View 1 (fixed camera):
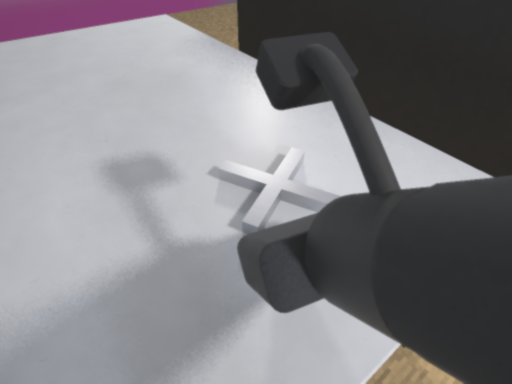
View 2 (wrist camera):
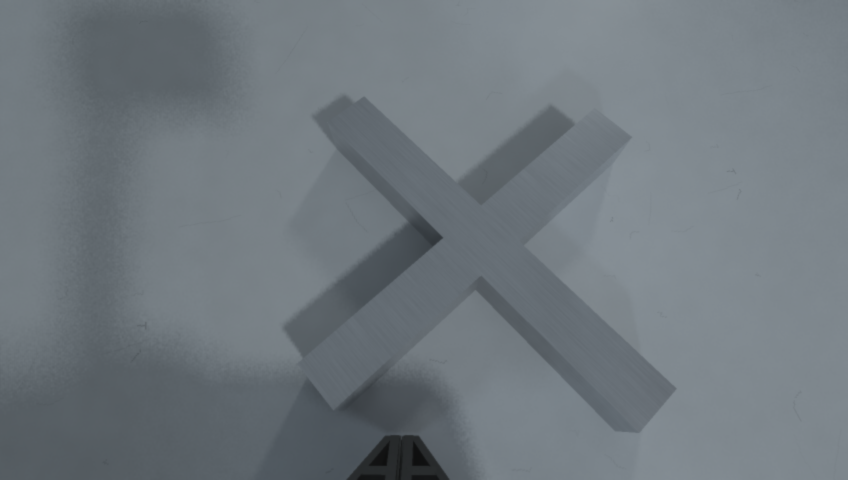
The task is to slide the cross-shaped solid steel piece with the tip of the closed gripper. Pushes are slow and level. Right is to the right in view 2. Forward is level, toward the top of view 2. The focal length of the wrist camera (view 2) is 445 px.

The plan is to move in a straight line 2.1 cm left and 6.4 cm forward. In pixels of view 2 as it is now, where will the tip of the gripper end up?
(345, 253)

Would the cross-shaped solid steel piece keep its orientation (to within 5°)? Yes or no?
No
